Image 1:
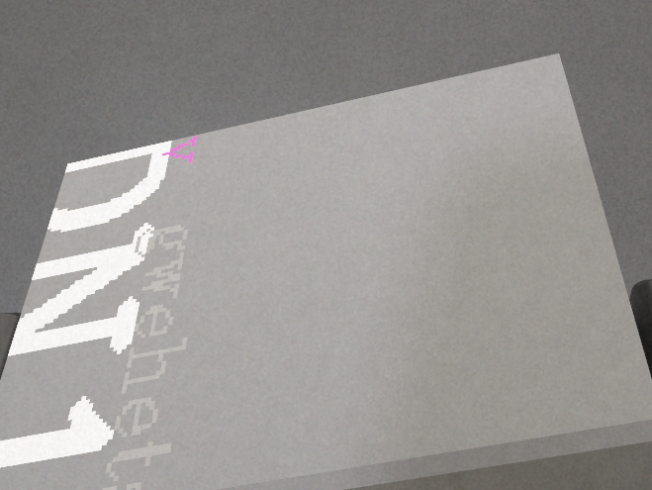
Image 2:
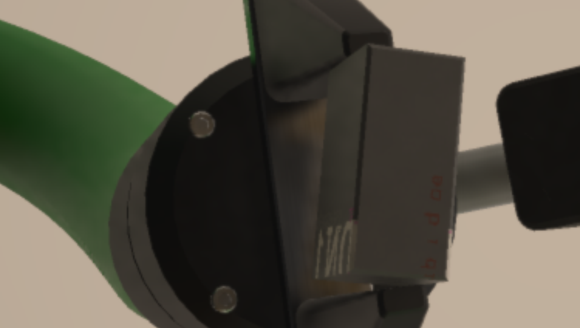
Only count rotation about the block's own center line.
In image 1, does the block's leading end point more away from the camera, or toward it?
Away
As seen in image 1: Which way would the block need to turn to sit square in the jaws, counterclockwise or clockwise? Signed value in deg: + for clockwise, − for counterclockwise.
13
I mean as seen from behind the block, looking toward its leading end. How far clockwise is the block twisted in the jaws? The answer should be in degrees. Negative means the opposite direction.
-13
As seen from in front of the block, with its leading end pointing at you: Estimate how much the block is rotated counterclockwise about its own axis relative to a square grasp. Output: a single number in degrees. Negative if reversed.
-13
